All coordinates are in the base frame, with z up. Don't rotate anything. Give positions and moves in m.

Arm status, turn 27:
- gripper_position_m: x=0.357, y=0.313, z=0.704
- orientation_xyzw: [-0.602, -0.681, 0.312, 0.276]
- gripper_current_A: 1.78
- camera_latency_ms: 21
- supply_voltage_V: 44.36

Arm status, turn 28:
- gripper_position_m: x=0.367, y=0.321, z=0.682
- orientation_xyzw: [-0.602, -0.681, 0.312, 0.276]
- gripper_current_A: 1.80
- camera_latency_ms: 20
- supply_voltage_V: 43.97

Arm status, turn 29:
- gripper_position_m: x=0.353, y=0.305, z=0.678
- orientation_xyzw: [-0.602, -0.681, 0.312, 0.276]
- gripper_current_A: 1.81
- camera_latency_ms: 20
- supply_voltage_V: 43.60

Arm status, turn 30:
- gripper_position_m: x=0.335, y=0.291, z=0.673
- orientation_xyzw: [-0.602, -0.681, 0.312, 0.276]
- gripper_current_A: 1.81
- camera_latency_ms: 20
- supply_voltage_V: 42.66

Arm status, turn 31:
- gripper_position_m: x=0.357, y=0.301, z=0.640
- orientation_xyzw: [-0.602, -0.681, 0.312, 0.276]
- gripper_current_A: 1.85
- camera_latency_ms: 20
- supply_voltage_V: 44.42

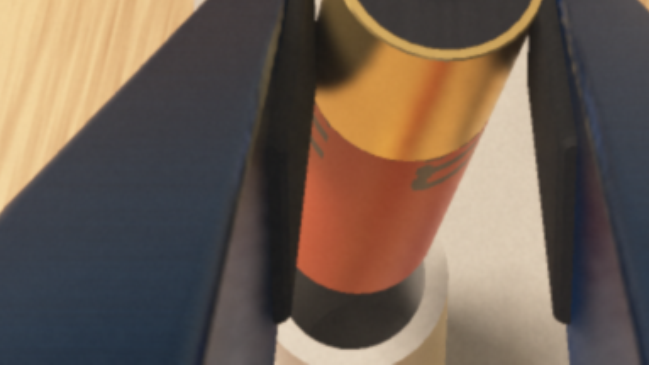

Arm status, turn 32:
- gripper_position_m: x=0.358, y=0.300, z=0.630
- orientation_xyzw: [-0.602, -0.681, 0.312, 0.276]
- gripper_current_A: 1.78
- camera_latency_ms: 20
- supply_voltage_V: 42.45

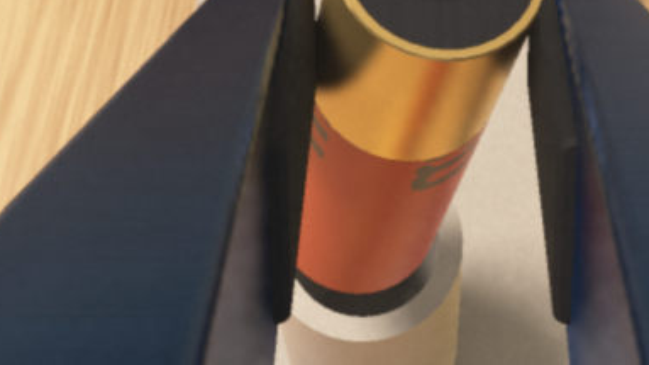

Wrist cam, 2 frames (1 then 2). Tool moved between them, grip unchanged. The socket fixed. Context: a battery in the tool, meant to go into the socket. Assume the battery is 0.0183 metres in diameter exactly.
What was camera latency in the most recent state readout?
20 ms

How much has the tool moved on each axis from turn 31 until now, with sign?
x=0.001, y=-0.001, z=-0.010

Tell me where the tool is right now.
x=0.358, y=0.300, z=0.630
